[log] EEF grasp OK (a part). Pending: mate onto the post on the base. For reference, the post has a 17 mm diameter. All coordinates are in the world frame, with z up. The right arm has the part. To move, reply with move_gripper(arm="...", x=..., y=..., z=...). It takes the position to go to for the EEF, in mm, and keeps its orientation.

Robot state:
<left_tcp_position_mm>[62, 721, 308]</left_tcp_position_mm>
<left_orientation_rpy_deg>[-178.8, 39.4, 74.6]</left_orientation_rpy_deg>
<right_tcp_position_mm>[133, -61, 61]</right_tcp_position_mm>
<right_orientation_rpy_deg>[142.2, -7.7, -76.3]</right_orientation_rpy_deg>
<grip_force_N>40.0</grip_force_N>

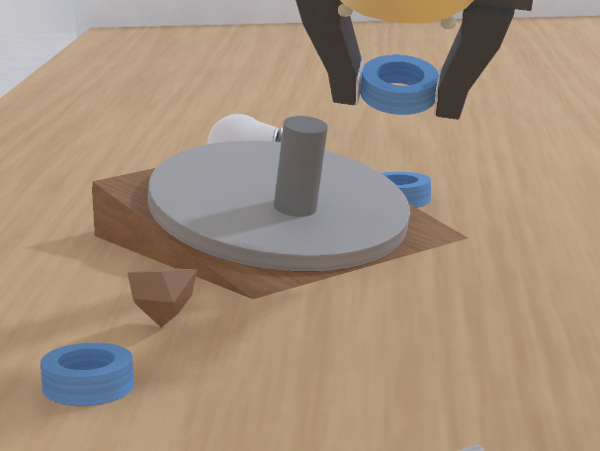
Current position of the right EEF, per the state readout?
[133, -61, 61]
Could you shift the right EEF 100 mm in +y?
move_gripper(arm="right", x=133, y=39, z=61)
